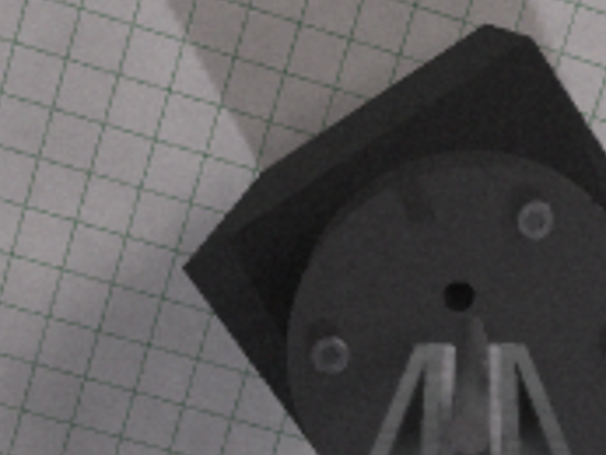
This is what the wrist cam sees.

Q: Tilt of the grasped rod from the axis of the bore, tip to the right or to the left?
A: Right
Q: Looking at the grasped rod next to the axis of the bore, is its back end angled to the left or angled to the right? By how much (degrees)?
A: Left, 2°
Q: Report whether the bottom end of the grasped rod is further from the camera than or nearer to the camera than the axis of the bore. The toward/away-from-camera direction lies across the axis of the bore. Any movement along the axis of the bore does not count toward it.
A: Further
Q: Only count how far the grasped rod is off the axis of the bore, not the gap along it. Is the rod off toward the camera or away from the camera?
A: away from the camera
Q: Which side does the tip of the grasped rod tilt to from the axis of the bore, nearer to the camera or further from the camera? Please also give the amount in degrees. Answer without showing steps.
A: Further, 8°
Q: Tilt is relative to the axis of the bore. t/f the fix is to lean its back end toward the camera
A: false
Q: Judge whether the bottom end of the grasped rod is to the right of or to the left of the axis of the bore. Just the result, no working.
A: Right
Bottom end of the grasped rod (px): (470, 328)
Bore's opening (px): (458, 296)
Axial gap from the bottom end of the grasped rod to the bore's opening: 10.5 mm
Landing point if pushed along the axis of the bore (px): (466, 310)
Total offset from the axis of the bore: 2.9 mm
